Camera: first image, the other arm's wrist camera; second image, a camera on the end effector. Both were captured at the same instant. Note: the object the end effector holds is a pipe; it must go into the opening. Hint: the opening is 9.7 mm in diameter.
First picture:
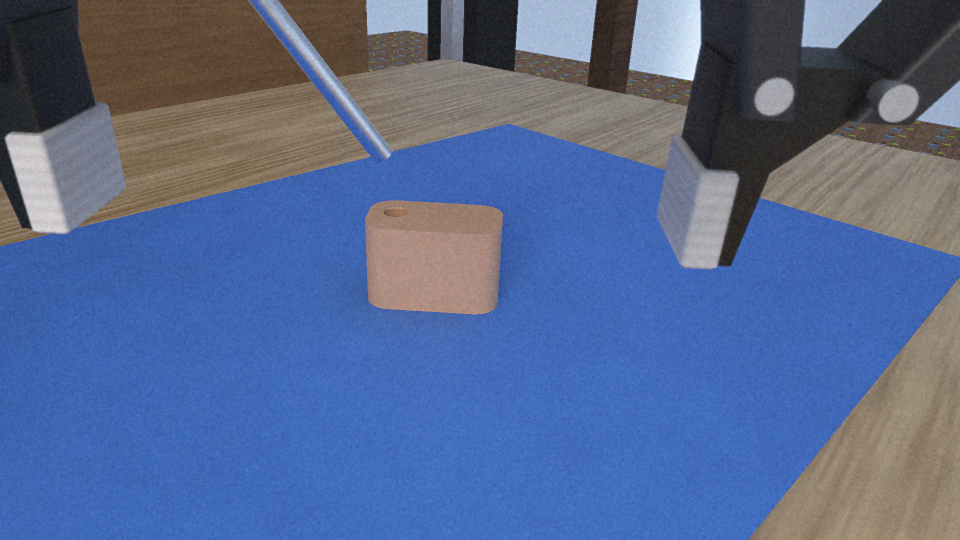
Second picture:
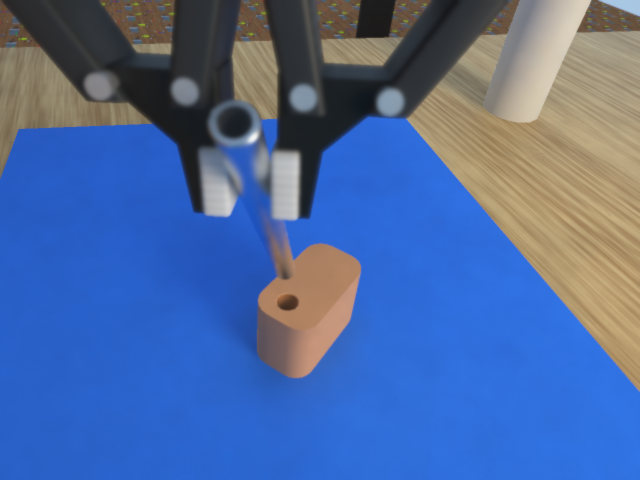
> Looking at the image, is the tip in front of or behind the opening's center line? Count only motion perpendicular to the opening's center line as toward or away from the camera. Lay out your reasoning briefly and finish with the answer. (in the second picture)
The second picture: tip at (285, 269), opening at (287, 301)
The first picture: tip at (383, 156), opening at (395, 212)
Let g be the gap along the axis, d the offset away from the second picture's camera, and s the offset to the right in the second picture
s ≈ -2.1 mm
In the second picture it looks 12.8 mm out along the axis: 0.66 g + 0.75 d + 0.01 s = 12.8
In the first picture it looks -4.3 mm across the axis (right is positive): 0.92 d + 0.38 s = -4.3
Solving: g = 23.8 mm, d = -3.8 mm
Answer: In front
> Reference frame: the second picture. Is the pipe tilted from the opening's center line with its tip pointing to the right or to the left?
Right
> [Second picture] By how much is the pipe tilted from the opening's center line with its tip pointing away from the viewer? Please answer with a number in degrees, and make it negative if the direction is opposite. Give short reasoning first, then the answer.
If it were straight, the pipe would be seen about 45° from end-on
It's seen about 11° from end-on
Its tail end leans 45 - 11 = 34° toward the viewer, so its tip points away from the viewer
Answer: 34
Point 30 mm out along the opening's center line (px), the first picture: (394, 141)
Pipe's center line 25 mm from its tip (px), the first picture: (345, 106)
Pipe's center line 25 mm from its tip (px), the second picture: (280, 256)
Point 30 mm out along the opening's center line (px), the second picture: (291, 252)
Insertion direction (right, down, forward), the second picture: [-0.10, 0.76, 0.64]
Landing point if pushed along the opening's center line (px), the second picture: (282, 308)
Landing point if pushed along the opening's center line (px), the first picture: (385, 211)
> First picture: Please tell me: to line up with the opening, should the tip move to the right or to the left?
Right
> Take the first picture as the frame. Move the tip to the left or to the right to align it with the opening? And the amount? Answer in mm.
4.3 mm right
